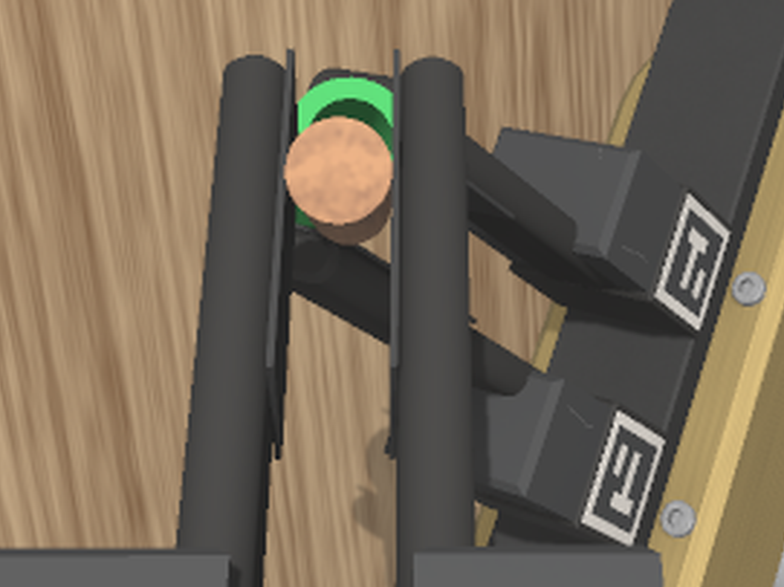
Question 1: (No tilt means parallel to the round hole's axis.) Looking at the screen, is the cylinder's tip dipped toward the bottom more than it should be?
No

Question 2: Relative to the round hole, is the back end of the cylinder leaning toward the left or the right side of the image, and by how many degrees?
Toward the left side, 8 degrees

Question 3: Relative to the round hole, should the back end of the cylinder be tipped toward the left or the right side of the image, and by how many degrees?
Toward the right side, 8 degrees

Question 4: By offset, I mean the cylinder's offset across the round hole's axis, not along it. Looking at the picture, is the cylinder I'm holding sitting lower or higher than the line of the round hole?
lower

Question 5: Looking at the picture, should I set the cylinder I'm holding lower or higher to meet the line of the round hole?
higher

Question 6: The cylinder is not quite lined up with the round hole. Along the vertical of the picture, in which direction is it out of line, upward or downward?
Downward
